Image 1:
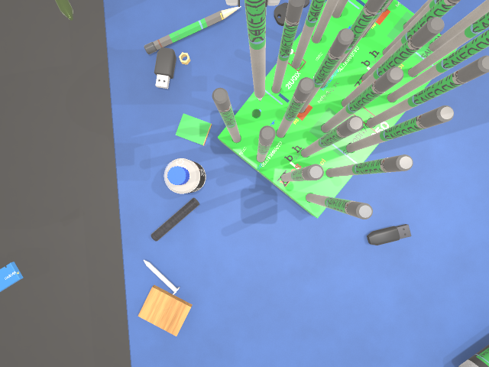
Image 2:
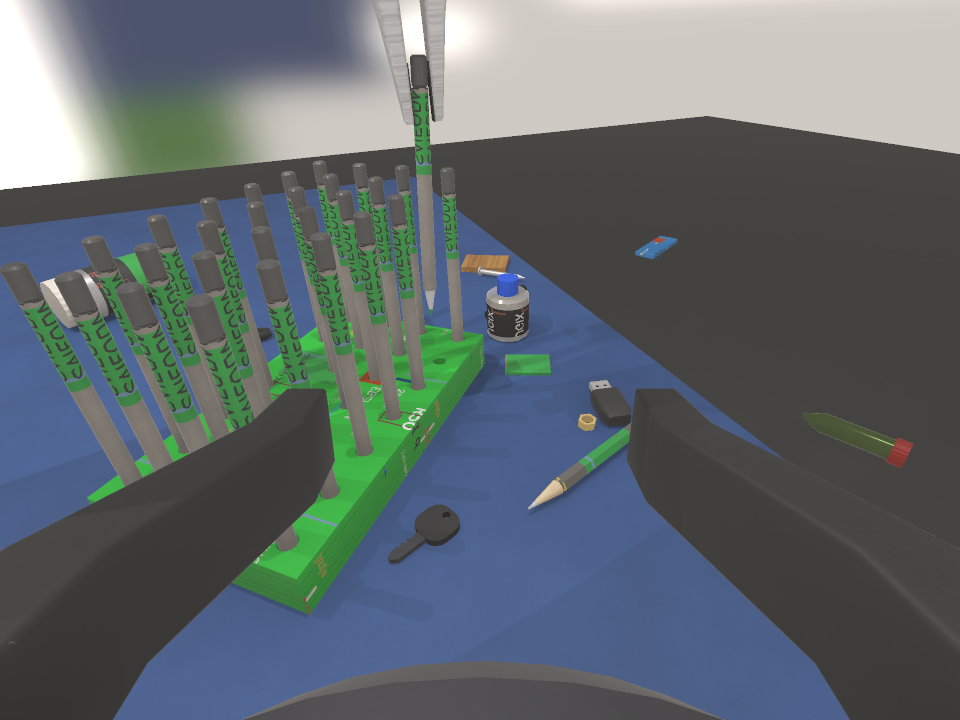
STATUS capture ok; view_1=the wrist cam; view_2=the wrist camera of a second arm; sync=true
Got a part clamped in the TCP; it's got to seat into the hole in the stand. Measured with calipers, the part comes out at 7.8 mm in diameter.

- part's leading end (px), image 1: [260, 100]
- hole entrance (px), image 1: [256, 113]
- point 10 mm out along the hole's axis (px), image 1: [256, 110]
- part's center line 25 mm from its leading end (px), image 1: [259, 88]
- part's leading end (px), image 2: [431, 315]
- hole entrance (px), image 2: [439, 360]
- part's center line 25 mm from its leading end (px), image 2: [429, 276]
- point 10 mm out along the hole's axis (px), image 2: [438, 347]
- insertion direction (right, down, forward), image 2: [0.03, 0.84, 0.54]
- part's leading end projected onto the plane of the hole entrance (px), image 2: [435, 361]
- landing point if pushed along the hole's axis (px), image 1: [259, 113]
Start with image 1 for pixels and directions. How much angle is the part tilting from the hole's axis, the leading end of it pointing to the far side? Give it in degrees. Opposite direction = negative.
0
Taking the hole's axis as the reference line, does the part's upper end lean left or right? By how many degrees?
2 degrees left
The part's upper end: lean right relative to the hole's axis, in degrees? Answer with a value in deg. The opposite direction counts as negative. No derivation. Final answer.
-2
